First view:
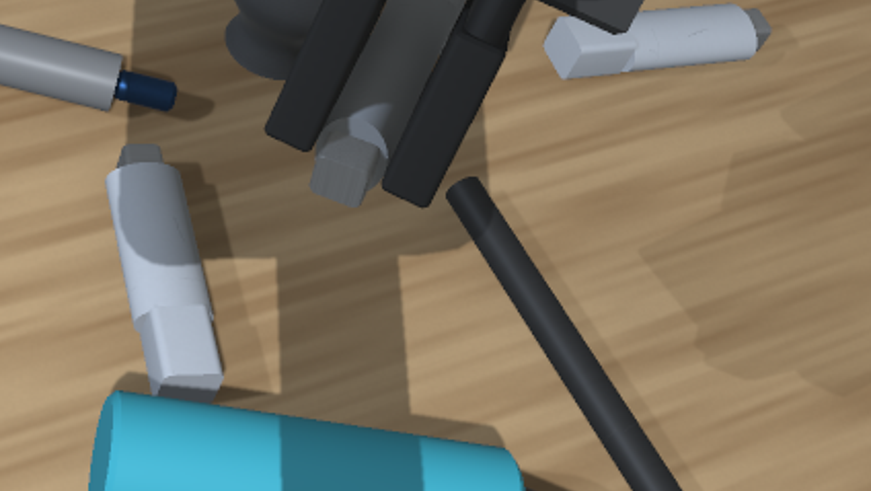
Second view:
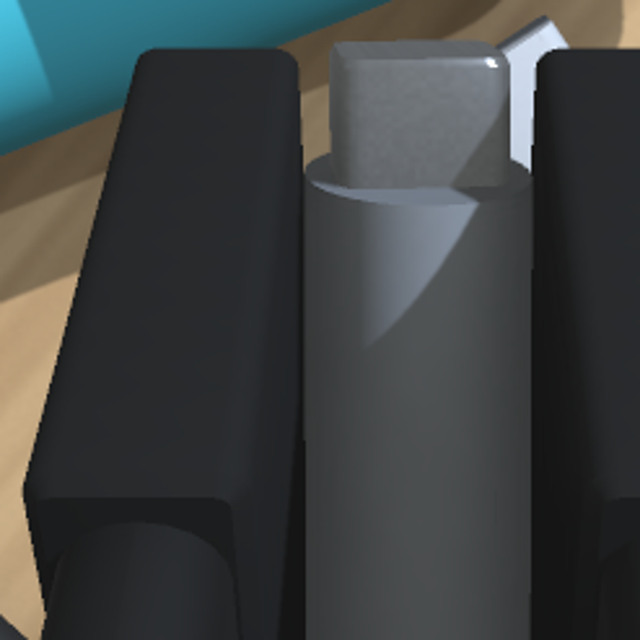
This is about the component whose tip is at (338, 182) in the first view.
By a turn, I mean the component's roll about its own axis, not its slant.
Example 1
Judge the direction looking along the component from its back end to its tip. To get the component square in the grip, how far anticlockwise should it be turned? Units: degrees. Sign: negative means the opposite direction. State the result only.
+6.9
